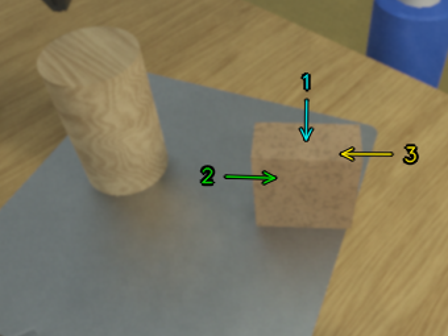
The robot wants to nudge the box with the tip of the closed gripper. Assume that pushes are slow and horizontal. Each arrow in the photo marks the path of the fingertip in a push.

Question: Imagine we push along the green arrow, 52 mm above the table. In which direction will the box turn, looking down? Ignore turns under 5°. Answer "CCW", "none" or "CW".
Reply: CCW
